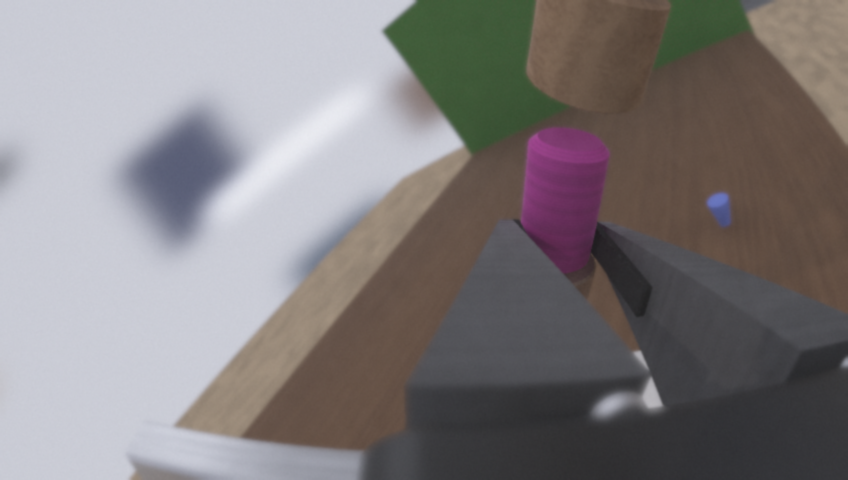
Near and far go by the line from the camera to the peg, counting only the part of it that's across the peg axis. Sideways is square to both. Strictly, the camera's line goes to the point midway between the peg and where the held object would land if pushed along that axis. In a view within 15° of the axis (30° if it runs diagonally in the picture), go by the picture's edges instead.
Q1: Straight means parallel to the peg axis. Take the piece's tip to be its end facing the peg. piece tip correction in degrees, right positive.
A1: 7
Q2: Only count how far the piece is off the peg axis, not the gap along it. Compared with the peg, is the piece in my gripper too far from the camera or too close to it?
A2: It's too far from the camera.
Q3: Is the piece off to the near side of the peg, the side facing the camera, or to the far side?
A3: far
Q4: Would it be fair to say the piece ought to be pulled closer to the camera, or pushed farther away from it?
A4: pulled
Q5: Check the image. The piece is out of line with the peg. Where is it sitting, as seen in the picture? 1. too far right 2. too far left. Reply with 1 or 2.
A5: 1
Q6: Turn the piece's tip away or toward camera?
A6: toward
